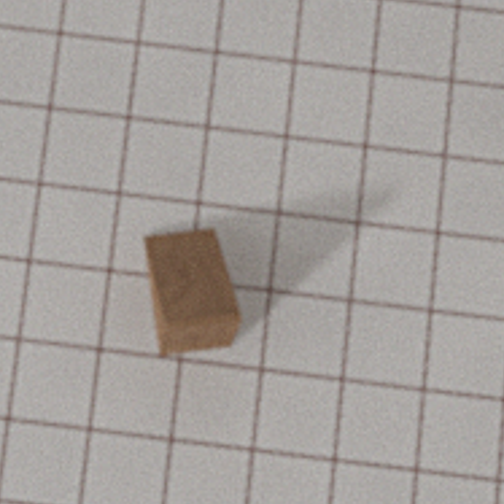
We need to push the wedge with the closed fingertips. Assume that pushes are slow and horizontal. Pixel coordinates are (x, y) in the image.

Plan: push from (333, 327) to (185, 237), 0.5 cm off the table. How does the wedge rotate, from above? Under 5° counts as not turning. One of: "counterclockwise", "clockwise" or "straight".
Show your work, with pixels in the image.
In the image, it goes mostly left.
The center of mass is at (192, 299). Projected to the push's height, it's at (190, 306).
The push's line passes above the center of mass.
Pushing left, above the center of mass, turns it counterclockwise.
Answer: counterclockwise
